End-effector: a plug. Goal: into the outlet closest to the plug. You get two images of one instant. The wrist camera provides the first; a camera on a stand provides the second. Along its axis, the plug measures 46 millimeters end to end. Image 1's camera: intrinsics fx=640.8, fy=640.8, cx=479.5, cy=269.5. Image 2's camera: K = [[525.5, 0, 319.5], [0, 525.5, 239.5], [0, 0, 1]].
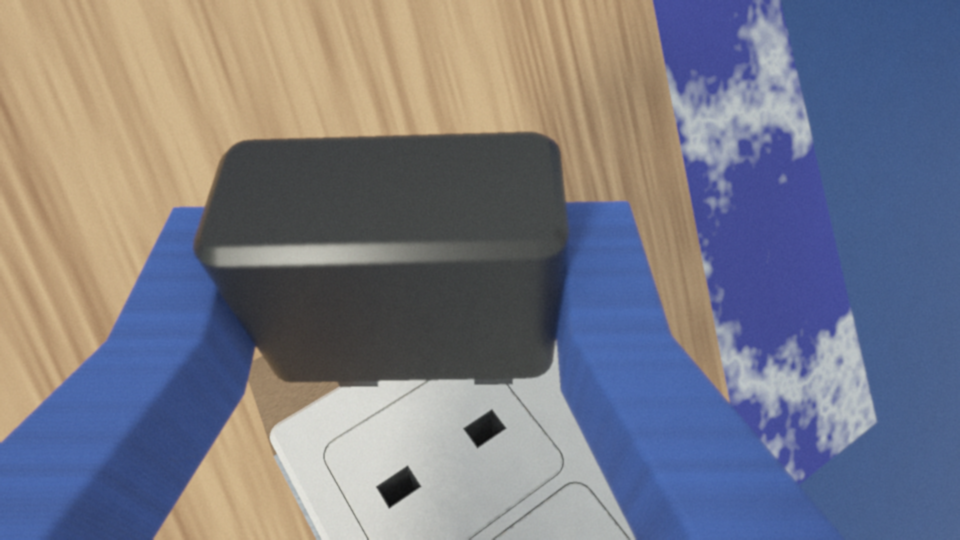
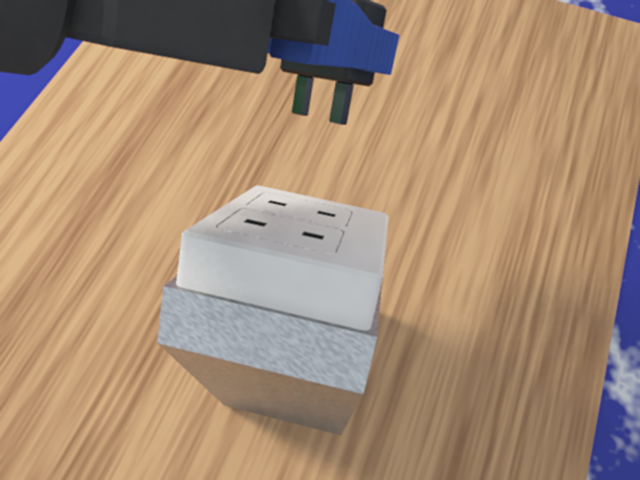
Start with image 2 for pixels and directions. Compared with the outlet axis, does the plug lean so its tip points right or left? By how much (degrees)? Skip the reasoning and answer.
1.0° right
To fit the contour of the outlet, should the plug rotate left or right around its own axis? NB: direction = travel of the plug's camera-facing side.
Right
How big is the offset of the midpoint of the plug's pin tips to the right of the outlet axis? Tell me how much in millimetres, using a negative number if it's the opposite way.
0.0
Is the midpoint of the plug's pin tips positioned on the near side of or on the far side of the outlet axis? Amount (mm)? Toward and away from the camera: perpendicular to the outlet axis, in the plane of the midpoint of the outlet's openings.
0.1 mm to the far side
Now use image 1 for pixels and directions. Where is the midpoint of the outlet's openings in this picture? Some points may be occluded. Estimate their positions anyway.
(442, 456)
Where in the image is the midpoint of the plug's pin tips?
(427, 376)
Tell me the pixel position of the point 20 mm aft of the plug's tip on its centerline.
(412, 312)
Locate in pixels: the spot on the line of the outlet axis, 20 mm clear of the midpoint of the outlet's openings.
(435, 420)
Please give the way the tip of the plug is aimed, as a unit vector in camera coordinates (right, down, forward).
[0.04, 0.58, 0.82]
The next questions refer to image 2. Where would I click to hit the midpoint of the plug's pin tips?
(318, 119)
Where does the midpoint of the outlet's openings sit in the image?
(301, 208)
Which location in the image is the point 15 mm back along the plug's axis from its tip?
(324, 81)
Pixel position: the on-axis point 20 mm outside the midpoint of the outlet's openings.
(310, 163)
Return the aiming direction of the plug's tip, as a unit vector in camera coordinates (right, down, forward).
[-0.17, 0.95, 0.28]
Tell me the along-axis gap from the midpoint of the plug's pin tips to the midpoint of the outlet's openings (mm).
38.6
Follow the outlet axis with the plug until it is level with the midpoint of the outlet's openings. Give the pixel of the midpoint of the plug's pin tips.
(301, 208)
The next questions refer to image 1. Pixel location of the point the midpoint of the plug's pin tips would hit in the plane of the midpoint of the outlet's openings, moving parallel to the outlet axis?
(442, 456)
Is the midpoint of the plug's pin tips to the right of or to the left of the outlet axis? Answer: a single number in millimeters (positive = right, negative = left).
-0.1
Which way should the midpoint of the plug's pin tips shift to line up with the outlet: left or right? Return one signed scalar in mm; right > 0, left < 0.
0.1
